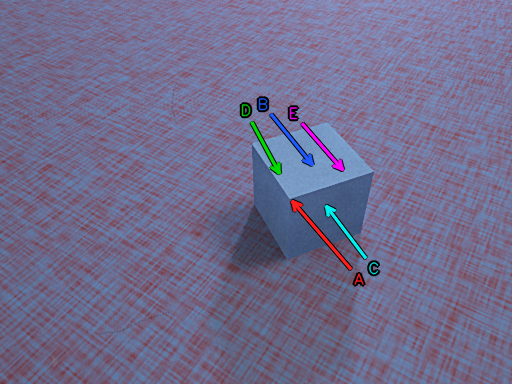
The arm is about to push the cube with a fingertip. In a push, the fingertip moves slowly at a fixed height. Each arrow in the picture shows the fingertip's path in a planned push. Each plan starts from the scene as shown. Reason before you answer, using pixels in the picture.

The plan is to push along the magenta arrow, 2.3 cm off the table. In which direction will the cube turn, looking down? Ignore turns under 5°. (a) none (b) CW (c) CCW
Center of mass: (307, 189)
Path: (302, 124) to (342, 169)
Looking along the push, its line passes 1.6 cm left of the center of mass.
Pushing on the left turns it clockwise.
Answer: b

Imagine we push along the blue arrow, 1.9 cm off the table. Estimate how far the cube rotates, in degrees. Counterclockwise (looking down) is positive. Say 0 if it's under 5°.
Center of mass: (307, 189)
Path: (271, 114) to (311, 164)
Looking along the push, its line passes 0.9 cm left of the center of mass.
Pushing on the left turns it clockwise.
Answer: -24
